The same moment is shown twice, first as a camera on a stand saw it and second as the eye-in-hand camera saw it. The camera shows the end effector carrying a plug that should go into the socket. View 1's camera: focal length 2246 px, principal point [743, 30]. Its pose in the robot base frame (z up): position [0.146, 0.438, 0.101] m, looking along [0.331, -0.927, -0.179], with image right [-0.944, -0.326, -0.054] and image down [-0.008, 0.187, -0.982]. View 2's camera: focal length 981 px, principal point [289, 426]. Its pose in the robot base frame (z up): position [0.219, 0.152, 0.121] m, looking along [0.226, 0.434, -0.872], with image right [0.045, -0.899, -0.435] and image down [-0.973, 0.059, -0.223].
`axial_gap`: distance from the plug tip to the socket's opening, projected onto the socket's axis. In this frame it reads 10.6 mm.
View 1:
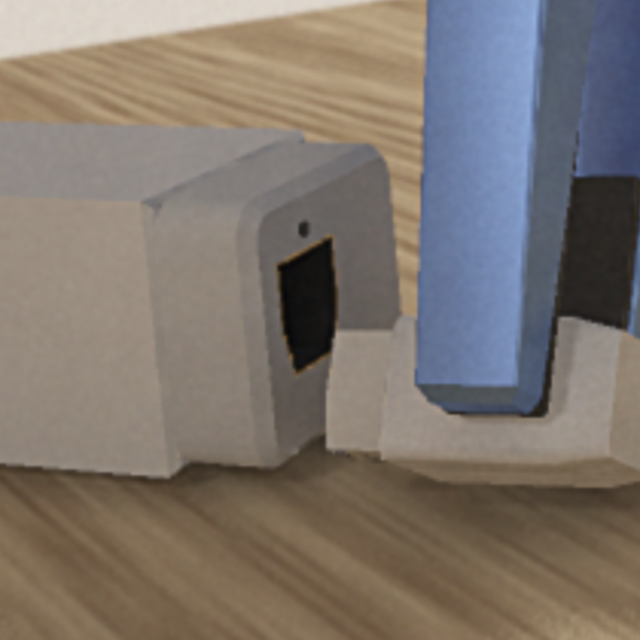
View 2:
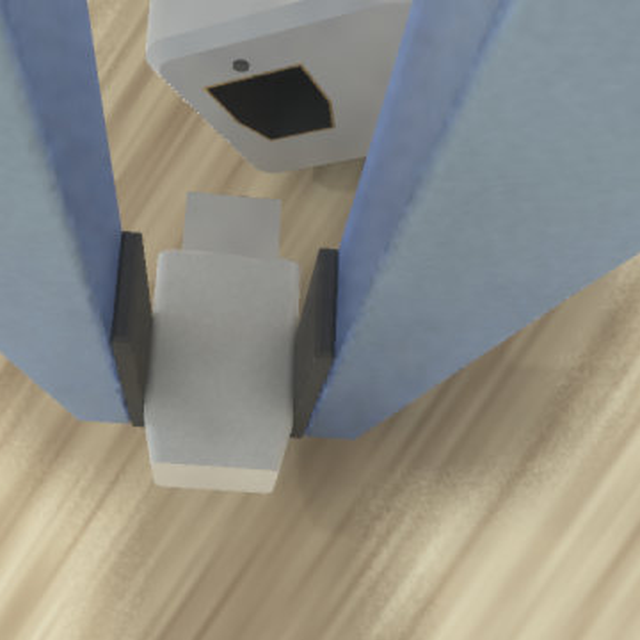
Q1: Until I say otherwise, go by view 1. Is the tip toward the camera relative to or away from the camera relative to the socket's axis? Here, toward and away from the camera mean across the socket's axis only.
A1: toward
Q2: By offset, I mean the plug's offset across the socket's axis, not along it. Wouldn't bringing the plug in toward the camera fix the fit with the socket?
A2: No
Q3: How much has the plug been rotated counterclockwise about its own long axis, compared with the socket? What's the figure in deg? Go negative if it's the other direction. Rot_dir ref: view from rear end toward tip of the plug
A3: -31
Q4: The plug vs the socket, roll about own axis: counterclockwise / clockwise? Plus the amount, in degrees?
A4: clockwise, 31°
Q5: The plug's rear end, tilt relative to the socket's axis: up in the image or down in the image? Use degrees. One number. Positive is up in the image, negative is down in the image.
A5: 2
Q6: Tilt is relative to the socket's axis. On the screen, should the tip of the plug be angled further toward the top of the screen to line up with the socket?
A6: Yes
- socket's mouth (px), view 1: [310, 306]
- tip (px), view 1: [351, 398]
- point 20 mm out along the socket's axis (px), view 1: [456, 314]
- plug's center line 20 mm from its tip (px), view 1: [505, 402]
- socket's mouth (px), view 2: [277, 106]
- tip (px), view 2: [232, 218]
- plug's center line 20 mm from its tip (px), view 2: [223, 356]
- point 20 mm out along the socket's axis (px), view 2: [270, 251]
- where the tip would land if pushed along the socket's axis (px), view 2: [237, 148]
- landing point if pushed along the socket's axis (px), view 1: [272, 392]
